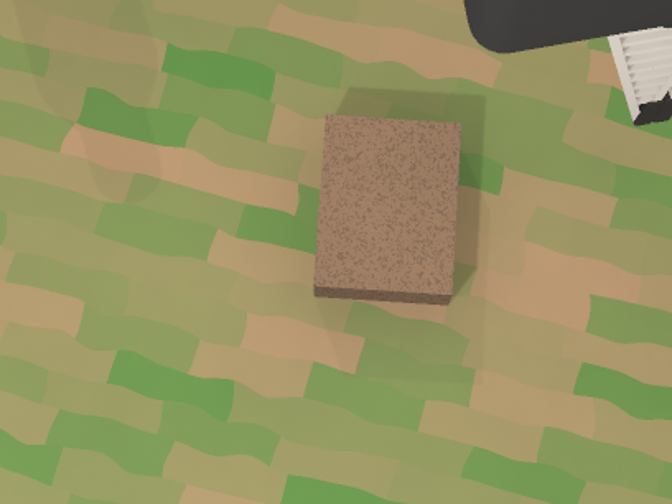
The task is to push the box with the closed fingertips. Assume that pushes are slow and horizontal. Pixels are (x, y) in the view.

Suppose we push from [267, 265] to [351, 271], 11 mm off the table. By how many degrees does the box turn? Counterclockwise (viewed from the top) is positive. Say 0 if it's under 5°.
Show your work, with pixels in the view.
In the view, it goes mostly right.
The center of mass is at [387, 210].
The push's line passes below the center of mass.
Pushing right, below the center of mass, turns it counterclockwise.
Answer: 24
